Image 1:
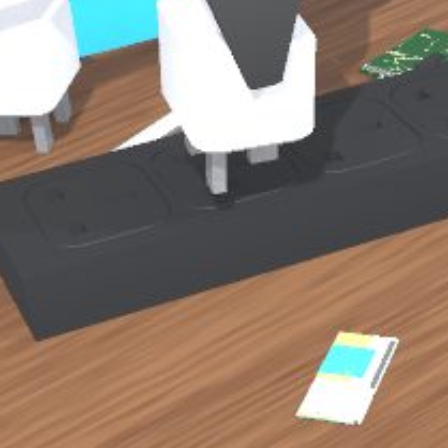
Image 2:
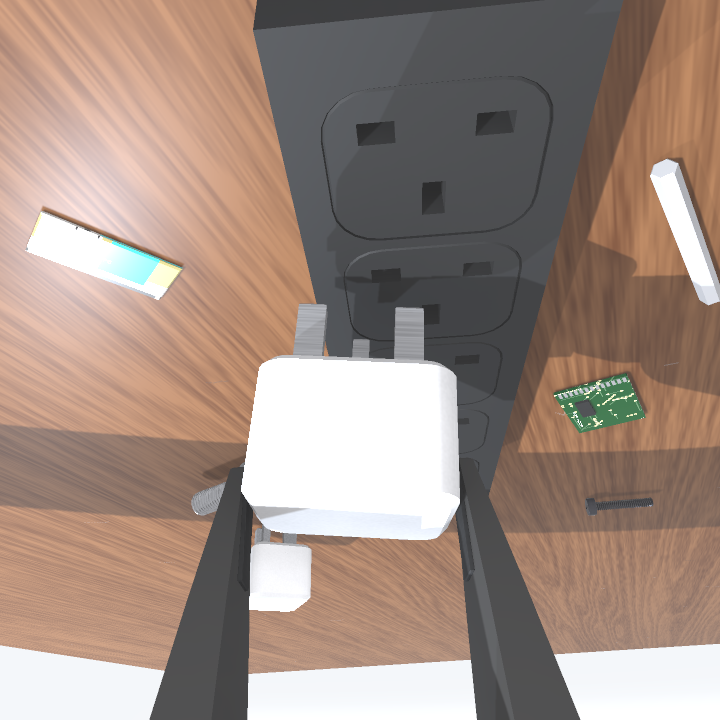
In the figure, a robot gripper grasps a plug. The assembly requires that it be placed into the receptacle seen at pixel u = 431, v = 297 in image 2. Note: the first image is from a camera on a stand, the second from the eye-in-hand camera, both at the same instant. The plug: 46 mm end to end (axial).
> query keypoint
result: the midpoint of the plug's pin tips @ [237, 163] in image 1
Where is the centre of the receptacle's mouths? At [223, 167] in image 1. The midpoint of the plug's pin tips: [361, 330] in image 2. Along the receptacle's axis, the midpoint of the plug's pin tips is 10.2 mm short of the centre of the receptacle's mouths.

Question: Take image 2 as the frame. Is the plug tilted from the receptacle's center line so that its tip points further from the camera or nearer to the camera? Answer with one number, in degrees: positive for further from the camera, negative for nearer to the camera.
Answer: -4
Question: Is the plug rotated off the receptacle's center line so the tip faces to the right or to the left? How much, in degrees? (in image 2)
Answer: right, 5°
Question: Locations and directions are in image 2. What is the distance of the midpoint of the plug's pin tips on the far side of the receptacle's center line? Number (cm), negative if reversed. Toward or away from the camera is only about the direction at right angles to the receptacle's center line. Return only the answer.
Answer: -0.19
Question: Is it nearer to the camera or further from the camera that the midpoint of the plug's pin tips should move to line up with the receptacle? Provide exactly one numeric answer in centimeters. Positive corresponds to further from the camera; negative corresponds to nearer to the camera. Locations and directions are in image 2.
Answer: 0.19
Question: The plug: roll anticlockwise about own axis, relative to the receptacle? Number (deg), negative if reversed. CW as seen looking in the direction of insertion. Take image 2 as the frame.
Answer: -4
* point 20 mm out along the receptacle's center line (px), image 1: [216, 106]
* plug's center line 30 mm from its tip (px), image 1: [235, 68]
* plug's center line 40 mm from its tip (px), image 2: [352, 492]
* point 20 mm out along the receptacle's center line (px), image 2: [438, 363]
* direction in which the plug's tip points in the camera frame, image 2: [0.06, -0.87, 0.49]
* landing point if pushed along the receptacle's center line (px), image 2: [360, 297]
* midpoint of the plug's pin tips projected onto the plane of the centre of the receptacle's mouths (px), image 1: [240, 194]
